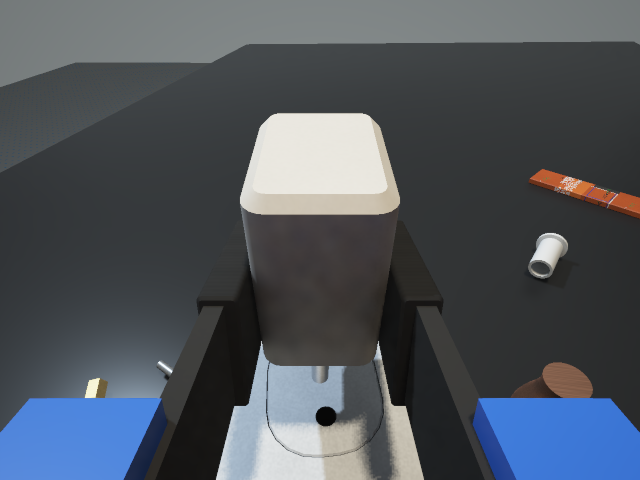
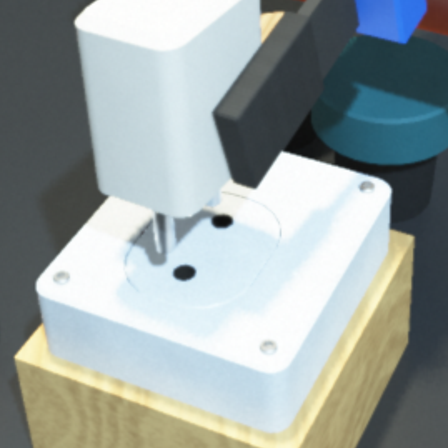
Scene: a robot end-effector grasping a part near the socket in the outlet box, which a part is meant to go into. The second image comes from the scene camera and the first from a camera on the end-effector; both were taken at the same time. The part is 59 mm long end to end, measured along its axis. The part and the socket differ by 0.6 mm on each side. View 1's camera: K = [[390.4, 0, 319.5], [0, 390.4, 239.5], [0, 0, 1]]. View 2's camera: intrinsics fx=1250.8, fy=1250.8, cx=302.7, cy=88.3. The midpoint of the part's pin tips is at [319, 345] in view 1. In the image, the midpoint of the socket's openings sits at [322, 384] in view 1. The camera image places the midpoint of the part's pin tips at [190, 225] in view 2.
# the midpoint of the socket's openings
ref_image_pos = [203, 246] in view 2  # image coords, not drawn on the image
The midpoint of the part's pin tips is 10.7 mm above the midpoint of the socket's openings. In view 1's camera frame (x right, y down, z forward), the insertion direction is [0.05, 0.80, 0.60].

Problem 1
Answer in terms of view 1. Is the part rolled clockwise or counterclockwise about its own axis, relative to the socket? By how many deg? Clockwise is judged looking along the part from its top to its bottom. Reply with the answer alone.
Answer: clockwise, 5 degrees
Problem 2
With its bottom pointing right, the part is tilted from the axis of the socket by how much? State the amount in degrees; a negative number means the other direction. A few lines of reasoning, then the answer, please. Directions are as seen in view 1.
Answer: Bottom at [319, 345]
50 mm back along its center line: [319, 191]
If it were straight, that would be at [307, 184]
The difference has a component of 12.0 px right
At about 5.09 px/mm, that's 12.0 / 5.09 = 2.4 mm
Its top leans asin(2.4 / 50) = 3° that way, so its bottom points left
Final answer: -3
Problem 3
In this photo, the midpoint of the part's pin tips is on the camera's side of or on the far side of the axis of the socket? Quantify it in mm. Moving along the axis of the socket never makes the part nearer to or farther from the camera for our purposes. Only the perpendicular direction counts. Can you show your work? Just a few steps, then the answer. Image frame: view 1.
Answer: View 1: bottom at [319, 345], socket at [322, 384]
View 2: bottom at [190, 225], socket at [203, 246]
Let g be the gap along the axis, d the offset away from view 1's camera, and s the offset to the right in view 1
s ≈ 0.1 mm
In view 1 it looks 10.0 mm out along the axis: 0.55 g + 0.84 d = 10.0
In view 2 it looks 5.0 mm out along the axis: 0.73 g - 0.58 d + 0.36 s = 5.0
Solving: g = 10.7 mm, d = 4.9 mm
Final answer: far side, 4.9 mm
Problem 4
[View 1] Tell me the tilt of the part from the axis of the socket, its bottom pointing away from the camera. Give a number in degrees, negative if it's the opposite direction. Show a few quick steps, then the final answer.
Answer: If it were straight, the part would be seen about 38° from end-on
It's seen about 35° from end-on
Its top leans 38 - 35 = 3° towards the camera, so its bottom points away from the camera
Final answer: 3
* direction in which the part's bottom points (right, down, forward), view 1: [0.00, 0.77, 0.64]
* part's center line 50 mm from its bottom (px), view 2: [172, 31]
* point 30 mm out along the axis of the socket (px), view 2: [196, 146]
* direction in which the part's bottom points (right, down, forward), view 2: [0.03, 0.85, 0.53]
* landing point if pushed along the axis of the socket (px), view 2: [193, 259]
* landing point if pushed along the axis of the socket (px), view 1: [321, 368]
